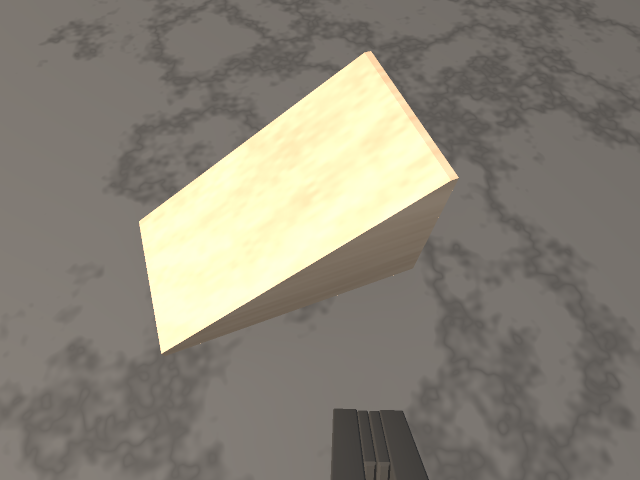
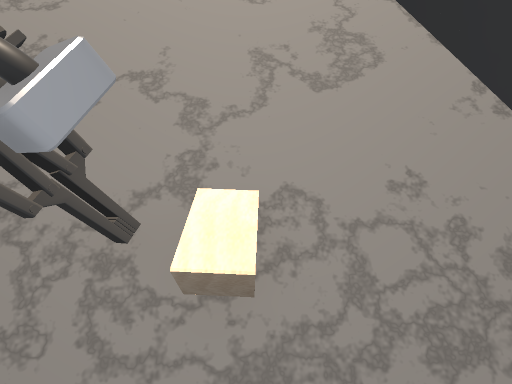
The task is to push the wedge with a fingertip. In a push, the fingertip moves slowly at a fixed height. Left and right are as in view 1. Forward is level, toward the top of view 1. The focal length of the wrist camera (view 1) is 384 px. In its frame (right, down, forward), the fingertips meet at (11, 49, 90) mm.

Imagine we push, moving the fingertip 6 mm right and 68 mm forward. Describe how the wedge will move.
It slides, and turns counterclockwise by about 30° (seen from above).

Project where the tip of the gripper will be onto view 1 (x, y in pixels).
(373, 205)

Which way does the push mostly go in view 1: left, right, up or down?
up

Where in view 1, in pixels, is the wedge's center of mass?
(305, 209)

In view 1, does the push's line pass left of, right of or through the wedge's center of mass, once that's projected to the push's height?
Right of it
